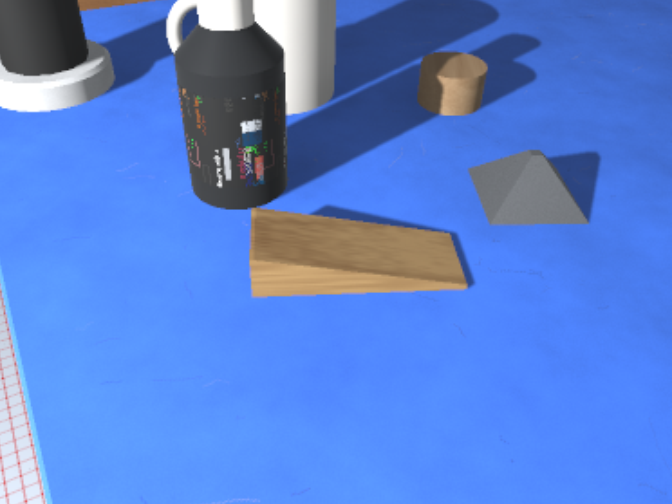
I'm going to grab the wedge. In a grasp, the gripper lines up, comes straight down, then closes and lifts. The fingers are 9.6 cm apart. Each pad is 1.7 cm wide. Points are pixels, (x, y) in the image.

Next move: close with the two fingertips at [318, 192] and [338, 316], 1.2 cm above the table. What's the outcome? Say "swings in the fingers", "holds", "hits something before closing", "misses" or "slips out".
holds
